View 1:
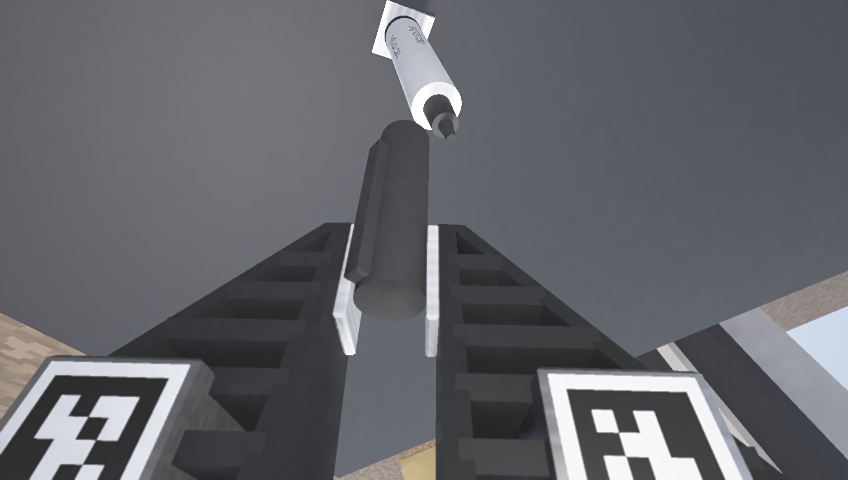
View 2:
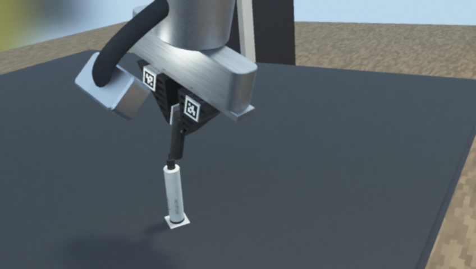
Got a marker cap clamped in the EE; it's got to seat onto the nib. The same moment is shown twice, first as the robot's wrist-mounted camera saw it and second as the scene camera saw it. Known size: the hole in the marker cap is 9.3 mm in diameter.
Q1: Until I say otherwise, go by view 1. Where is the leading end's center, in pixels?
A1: (405, 140)
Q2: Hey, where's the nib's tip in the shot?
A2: (451, 138)
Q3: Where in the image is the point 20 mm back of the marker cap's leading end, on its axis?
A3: (400, 193)
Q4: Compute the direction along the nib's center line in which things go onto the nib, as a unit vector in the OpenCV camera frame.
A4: [-0.19, -0.68, 0.71]
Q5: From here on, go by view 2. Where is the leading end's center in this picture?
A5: (176, 155)
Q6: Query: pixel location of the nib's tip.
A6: (169, 152)
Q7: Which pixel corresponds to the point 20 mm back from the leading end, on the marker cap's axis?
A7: (177, 138)
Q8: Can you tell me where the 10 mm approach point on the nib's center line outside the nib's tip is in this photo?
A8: (168, 143)
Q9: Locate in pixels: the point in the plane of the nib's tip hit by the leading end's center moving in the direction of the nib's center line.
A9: (176, 158)
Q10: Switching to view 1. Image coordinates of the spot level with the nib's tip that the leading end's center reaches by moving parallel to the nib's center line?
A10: (403, 134)
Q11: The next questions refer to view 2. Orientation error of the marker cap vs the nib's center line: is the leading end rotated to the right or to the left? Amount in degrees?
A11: Left, 9°
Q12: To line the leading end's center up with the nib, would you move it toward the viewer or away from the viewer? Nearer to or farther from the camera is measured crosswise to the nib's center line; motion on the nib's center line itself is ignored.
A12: Away
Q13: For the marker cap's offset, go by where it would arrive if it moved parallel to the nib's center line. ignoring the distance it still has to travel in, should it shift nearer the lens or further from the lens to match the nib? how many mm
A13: further from the lens, 11.7 mm
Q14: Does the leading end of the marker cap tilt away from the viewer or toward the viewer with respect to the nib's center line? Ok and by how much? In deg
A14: Away, 9°
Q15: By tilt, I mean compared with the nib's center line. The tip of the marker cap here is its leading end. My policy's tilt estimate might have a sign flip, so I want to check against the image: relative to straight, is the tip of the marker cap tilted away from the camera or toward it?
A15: The tip is tilted away from the camera.
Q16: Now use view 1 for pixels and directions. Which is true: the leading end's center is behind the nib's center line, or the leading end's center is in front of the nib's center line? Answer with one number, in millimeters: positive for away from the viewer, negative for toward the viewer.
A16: -6.7
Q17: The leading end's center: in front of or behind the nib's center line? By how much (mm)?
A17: In front, 6.7 mm
